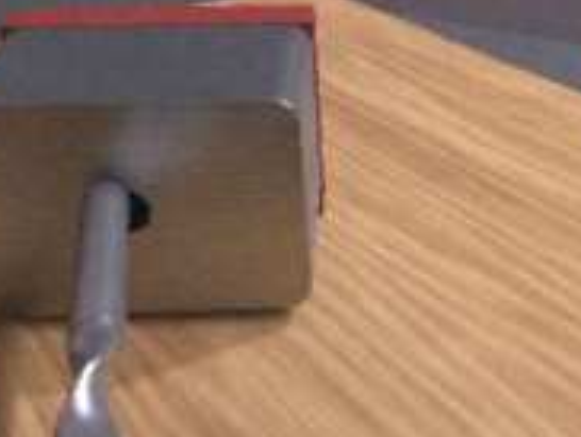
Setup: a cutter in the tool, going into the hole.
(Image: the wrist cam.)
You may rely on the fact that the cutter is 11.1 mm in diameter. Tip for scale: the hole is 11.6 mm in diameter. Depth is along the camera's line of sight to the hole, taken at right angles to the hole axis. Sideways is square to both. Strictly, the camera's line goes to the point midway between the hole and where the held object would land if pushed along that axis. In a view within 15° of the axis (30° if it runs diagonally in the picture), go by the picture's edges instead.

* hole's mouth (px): [127, 212]
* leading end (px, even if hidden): [105, 199]
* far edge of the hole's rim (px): [118, 229]
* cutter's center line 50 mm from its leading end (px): [96, 324]
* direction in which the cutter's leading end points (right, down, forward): [-0.25, -0.51, 0.82]
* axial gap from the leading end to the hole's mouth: 3.1 mm
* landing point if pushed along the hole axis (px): [108, 193]
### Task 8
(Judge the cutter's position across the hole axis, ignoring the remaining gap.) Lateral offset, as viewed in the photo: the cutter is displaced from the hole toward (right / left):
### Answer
Left
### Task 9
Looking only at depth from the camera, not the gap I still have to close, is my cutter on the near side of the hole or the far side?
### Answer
It's on the near side.
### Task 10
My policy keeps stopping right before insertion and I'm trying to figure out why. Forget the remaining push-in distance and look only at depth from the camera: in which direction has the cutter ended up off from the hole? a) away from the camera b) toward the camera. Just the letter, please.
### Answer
b
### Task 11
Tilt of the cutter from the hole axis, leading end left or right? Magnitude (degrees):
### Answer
left, 11 degrees
